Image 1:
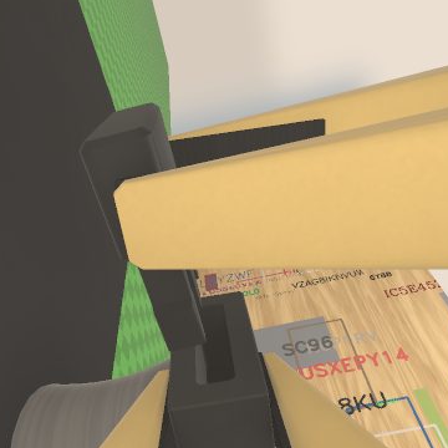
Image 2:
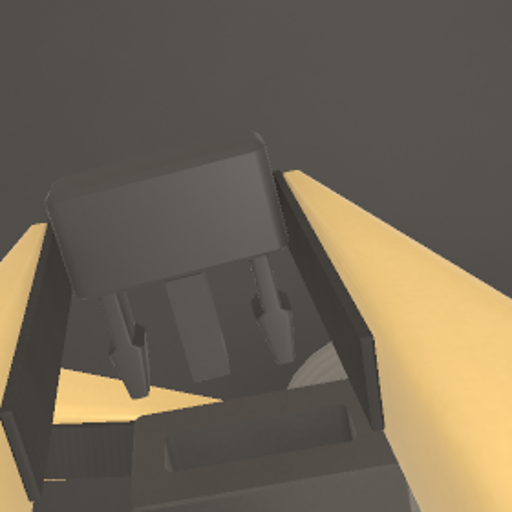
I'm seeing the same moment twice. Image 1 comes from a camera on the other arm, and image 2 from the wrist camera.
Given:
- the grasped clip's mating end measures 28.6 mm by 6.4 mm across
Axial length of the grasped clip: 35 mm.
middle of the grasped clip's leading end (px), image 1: (185, 307)
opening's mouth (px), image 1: (212, 338)
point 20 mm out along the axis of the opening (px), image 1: (196, 252)
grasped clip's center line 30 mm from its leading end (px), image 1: (135, 150)
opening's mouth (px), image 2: (257, 437)
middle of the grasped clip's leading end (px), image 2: (211, 367)
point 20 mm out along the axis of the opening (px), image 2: (234, 329)
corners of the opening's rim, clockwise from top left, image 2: (164, 434), (345, 402), (359, 439), (164, 473)
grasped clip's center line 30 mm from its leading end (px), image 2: (161, 192)
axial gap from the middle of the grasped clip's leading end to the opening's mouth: 11.1 mm
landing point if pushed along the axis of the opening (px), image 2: (224, 423)
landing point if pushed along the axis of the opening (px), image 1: (195, 354)
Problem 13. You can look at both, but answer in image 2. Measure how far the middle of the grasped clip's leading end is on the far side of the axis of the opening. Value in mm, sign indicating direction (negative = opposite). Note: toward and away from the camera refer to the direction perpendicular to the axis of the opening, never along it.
3.9
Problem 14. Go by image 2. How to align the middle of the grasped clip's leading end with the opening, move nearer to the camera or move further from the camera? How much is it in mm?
nearer, 3.9 mm
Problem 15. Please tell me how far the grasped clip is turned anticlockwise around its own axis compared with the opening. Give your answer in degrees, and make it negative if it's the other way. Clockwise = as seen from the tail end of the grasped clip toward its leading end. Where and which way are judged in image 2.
1.0
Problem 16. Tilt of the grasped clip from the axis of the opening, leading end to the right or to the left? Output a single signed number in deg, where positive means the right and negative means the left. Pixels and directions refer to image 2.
2.7
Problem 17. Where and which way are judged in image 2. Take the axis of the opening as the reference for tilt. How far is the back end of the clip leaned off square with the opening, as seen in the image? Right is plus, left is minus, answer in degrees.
-2.7°
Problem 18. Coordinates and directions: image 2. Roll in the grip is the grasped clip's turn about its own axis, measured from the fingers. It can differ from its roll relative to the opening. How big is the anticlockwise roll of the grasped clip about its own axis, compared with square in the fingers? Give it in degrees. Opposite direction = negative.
-1.8
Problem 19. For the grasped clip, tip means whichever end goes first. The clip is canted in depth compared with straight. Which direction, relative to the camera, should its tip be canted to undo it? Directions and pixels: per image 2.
Away from the camera
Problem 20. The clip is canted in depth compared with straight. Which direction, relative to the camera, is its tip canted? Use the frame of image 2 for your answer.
Toward the camera
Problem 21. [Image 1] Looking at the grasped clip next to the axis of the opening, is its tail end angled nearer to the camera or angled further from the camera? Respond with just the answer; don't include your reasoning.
nearer
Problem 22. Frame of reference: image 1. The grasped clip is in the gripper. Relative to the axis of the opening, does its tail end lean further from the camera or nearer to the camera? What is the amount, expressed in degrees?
nearer, 2.7°
